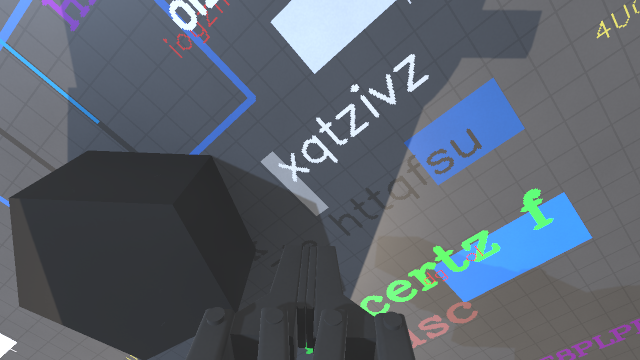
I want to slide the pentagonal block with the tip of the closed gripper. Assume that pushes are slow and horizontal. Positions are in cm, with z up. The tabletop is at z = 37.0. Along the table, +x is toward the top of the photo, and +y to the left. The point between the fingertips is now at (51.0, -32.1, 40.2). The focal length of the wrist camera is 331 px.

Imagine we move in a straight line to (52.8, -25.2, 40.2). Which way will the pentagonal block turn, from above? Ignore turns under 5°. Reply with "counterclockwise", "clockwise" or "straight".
counterclockwise

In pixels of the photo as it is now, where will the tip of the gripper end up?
(103, 222)

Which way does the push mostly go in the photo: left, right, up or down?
left
